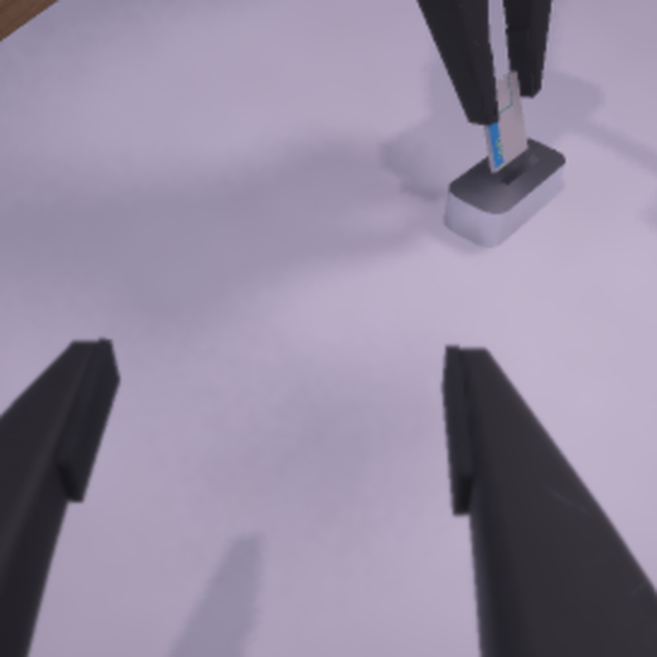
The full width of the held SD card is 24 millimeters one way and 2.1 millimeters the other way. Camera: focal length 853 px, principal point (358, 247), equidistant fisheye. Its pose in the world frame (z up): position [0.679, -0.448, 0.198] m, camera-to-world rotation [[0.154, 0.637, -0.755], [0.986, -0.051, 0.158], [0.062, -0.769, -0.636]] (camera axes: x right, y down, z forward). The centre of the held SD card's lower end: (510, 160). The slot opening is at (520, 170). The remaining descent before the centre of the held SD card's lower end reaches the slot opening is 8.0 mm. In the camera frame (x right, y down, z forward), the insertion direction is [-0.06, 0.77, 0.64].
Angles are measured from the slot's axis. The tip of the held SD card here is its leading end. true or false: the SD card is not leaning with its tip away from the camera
true
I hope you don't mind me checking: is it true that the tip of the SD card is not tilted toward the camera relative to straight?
No
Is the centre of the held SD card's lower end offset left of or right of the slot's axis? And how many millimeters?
4.8 mm left
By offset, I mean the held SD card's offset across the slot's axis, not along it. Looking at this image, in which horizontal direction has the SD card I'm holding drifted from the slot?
To the left.
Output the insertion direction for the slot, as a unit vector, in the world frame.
[0.00, 0.00, -1.00]
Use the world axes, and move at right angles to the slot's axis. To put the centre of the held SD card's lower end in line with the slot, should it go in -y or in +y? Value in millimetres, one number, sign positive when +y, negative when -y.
7.2
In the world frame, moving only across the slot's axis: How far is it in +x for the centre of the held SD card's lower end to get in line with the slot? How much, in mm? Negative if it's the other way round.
-4.6
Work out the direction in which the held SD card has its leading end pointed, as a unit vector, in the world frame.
[0.26, 0.23, -0.94]
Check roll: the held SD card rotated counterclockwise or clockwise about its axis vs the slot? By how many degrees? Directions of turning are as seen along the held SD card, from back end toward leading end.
0°
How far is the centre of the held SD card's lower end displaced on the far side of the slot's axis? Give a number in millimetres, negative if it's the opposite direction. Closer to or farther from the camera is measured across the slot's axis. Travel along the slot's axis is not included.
-7.1
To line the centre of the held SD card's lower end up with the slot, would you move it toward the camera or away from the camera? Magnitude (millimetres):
7.1 mm away
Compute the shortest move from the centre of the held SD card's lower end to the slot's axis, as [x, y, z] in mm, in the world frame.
[-4.6, 7.2, 0.0]
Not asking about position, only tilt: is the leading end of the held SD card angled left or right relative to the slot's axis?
Right
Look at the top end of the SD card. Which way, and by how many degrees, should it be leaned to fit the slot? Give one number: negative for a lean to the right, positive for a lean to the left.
-18°
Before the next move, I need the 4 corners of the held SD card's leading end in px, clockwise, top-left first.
(491, 172), (523, 148), (527, 148), (495, 172)
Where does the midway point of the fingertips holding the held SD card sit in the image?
(506, 108)
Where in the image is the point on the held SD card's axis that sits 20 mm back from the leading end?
(502, 110)
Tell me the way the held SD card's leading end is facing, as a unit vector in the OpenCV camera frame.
[0.21, 0.88, 0.44]
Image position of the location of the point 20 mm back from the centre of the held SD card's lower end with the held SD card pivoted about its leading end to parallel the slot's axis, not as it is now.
(518, 115)
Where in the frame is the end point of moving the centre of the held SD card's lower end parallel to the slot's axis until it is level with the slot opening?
(506, 177)
